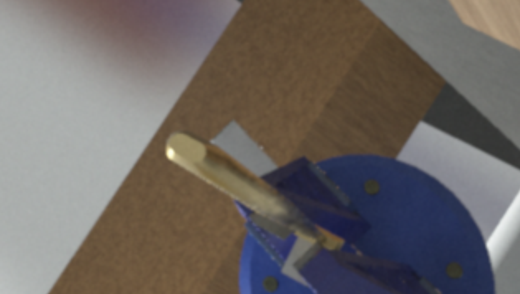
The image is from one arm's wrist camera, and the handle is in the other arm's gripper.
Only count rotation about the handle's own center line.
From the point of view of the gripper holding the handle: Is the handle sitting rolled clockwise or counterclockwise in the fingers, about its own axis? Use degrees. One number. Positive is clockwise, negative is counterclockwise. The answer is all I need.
19
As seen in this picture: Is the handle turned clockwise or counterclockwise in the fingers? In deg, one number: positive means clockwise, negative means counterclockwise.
-19
